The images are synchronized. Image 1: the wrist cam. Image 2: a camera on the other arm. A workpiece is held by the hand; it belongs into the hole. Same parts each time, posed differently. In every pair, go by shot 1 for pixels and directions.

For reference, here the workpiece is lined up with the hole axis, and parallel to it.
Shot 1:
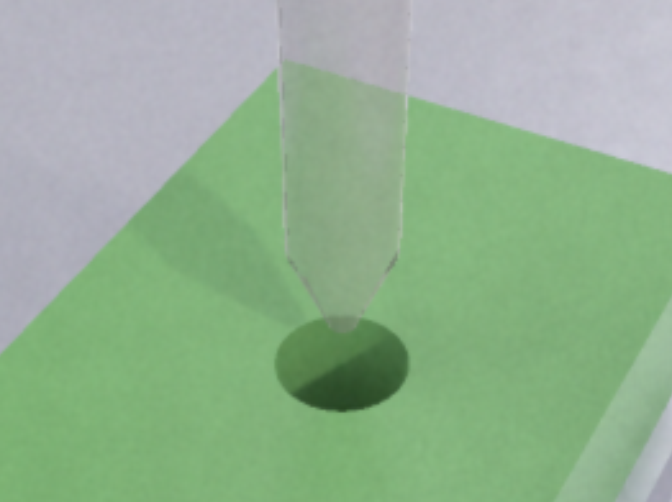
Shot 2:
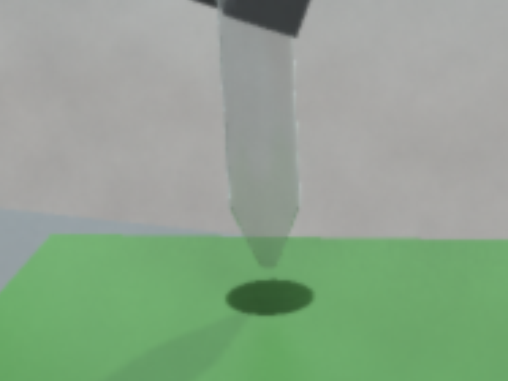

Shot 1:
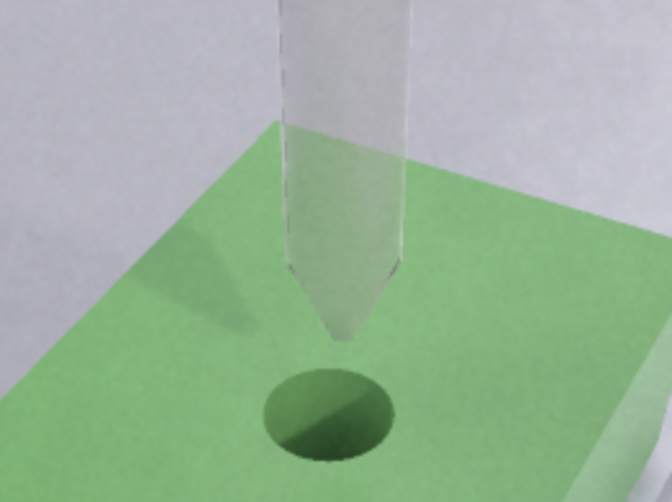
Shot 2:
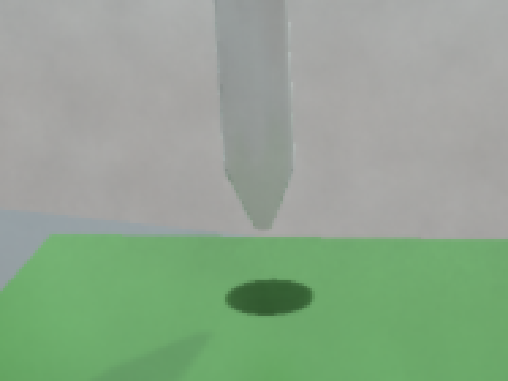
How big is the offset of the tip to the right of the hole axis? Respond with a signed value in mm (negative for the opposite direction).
+1.7

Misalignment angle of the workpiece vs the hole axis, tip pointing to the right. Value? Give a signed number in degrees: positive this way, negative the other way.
0

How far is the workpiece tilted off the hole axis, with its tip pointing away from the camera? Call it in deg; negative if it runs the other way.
0
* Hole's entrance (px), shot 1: [328, 413]

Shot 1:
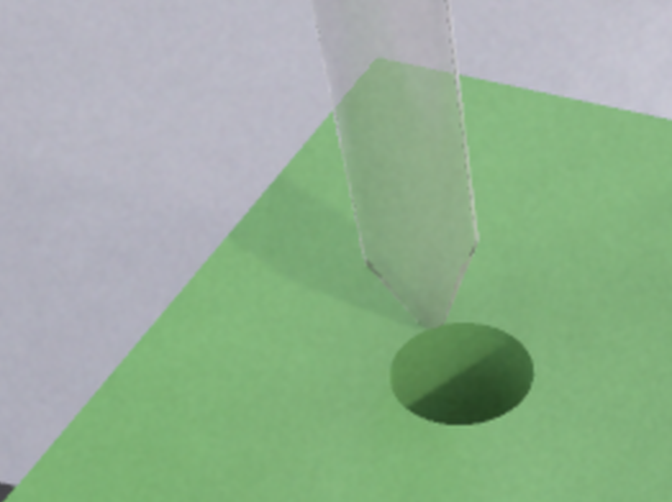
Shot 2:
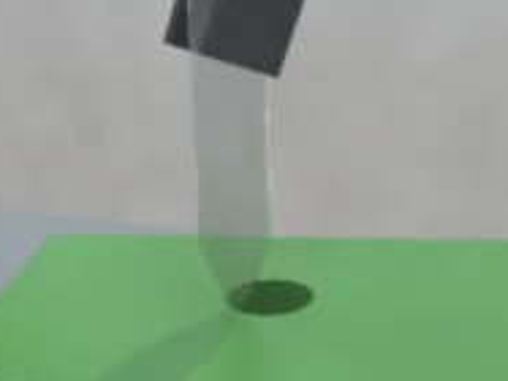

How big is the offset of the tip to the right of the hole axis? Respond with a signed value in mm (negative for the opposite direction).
-3.0

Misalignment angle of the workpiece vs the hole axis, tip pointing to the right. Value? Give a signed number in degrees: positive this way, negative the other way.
+5

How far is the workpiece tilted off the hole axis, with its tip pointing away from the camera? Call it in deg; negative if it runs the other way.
0

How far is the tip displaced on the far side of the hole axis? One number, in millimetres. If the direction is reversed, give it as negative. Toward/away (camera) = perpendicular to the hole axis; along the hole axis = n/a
+6.8
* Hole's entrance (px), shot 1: [461, 372]

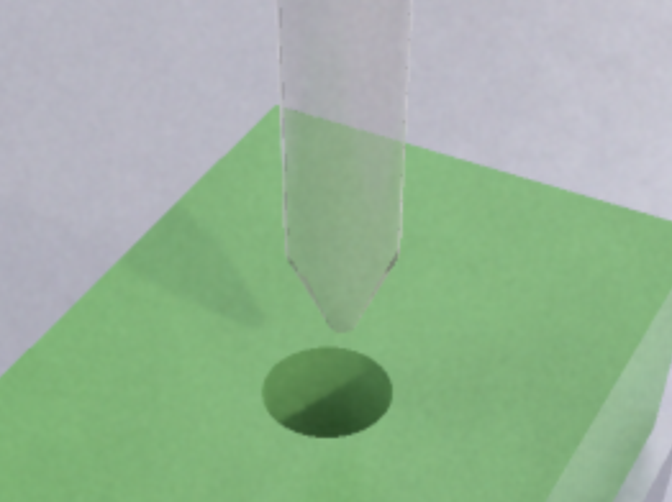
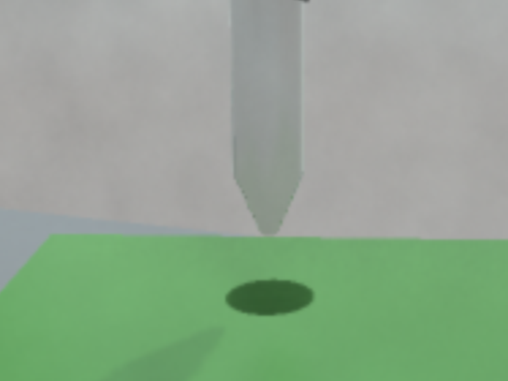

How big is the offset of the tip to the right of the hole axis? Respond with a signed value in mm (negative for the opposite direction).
+1.7

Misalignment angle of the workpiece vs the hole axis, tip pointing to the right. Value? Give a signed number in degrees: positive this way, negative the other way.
0

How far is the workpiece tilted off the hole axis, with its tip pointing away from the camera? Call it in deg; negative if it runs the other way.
+2

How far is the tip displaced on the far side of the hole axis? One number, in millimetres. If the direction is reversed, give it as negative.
-1.0
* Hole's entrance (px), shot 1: [327, 391]
